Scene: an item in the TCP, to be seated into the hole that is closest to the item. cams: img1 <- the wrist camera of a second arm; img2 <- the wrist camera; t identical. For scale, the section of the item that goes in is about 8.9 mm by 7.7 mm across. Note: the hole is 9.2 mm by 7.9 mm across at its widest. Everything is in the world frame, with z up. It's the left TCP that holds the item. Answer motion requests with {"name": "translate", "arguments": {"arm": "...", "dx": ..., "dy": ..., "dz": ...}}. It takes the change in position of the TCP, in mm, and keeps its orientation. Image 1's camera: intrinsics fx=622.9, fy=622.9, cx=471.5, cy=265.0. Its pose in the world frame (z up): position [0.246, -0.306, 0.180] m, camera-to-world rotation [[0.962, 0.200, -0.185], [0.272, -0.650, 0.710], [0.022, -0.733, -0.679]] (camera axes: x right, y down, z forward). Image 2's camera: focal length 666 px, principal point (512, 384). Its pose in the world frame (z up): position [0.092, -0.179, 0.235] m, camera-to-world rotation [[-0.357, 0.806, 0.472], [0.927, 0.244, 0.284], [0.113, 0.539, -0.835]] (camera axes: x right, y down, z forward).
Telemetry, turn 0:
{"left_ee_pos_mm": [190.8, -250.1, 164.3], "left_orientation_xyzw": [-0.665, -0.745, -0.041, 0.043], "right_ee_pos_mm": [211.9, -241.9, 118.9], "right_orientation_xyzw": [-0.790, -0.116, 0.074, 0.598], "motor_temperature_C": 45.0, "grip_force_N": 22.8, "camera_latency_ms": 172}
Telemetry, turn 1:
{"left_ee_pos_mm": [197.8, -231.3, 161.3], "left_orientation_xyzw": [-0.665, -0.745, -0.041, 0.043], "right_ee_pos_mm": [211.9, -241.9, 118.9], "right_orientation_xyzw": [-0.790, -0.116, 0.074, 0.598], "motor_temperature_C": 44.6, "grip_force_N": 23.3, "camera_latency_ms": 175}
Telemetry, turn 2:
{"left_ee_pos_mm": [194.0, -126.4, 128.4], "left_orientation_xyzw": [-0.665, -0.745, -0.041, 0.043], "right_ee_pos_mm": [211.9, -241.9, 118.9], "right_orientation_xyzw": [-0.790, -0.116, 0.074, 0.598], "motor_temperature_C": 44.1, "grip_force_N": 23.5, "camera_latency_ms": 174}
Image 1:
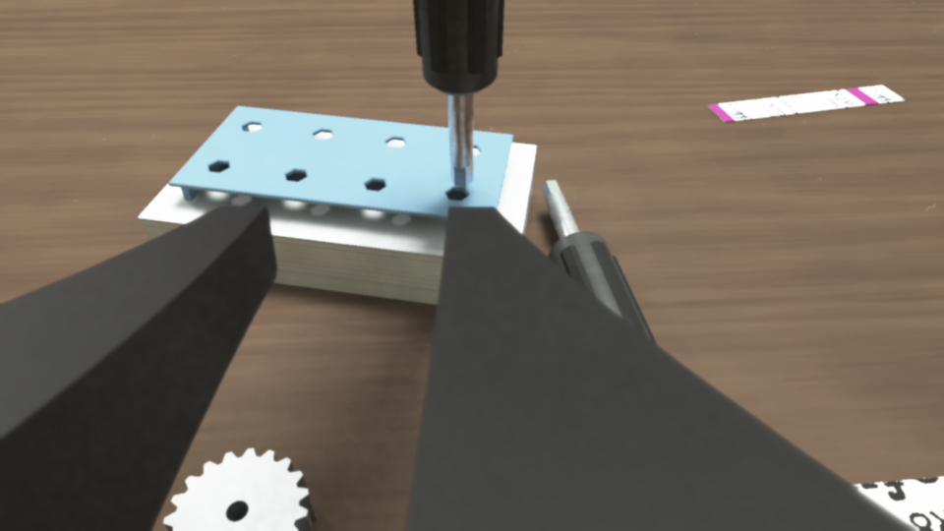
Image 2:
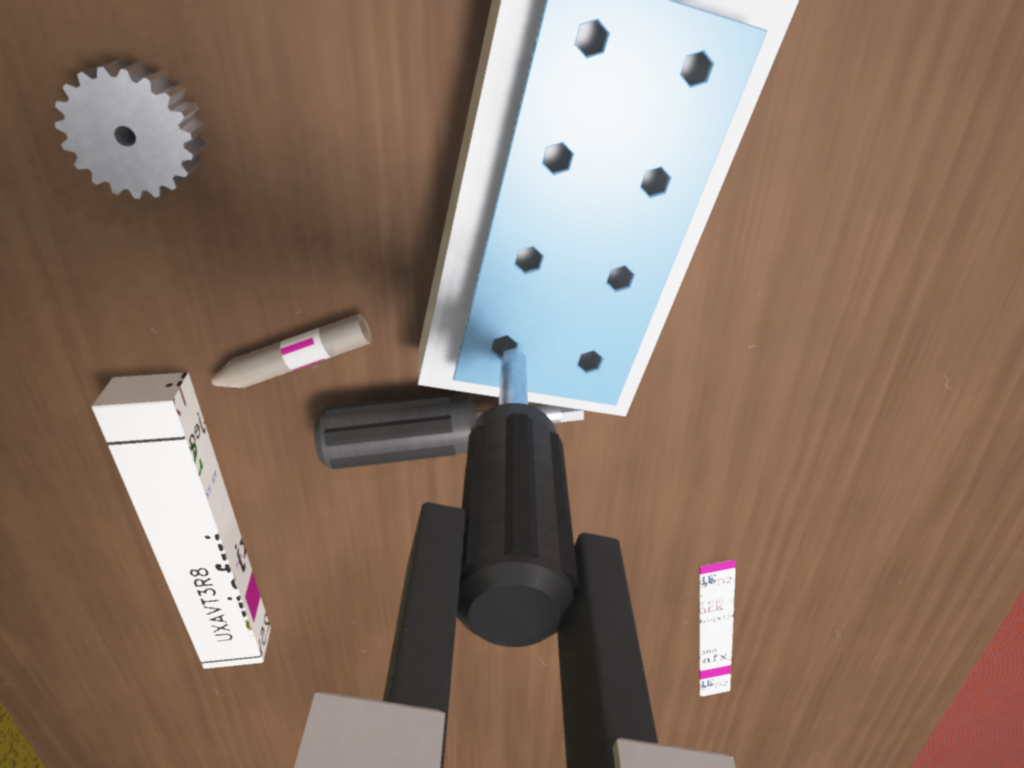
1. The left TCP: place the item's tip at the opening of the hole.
{"name": "translate", "arguments": {"arm": "left", "dx": -1.0, "dy": -3.3, "dz": -4.1}}

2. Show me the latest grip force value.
23.5 N
